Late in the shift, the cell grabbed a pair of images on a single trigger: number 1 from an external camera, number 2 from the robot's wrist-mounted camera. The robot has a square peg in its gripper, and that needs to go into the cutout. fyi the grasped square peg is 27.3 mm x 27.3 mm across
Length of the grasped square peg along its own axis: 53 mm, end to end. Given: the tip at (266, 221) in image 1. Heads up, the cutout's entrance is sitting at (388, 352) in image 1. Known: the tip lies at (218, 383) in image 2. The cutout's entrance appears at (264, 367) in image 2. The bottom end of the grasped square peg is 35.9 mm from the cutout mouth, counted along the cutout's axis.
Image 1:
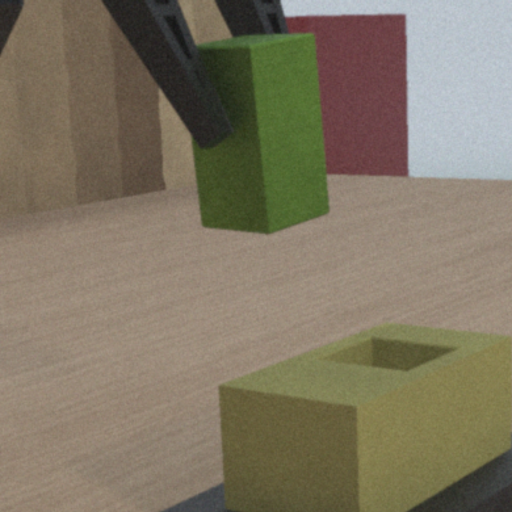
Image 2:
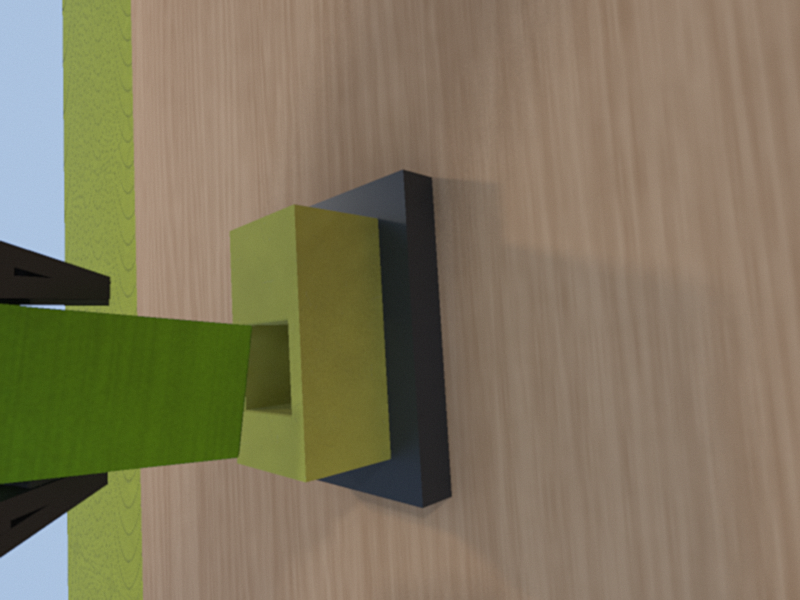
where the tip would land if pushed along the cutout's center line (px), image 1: (271, 337)
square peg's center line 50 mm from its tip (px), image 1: (248, 49)
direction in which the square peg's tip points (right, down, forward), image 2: [0.72, 0.11, 0.69]
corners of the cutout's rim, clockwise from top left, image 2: (241, 325), (287, 319), (291, 415), (244, 410)
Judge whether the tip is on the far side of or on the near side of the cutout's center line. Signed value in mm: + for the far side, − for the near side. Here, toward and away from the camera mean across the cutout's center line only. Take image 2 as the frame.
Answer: -42
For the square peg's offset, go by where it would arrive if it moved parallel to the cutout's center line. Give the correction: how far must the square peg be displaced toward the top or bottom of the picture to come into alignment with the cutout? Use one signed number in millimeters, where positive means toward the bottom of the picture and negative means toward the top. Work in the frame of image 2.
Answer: -3 mm
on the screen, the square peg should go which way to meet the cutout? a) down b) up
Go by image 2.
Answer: b
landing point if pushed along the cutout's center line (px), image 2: (343, 370)
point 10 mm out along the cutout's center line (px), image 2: (236, 369)
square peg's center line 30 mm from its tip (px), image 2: (64, 383)
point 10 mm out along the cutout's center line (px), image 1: (387, 318)
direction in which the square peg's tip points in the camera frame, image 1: [0.10, 0.93, 0.34]
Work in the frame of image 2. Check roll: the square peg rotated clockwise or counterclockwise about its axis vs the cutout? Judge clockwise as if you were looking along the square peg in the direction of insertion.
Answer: clockwise
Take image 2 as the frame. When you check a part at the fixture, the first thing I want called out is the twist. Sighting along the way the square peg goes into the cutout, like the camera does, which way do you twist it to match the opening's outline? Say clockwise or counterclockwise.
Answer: counterclockwise
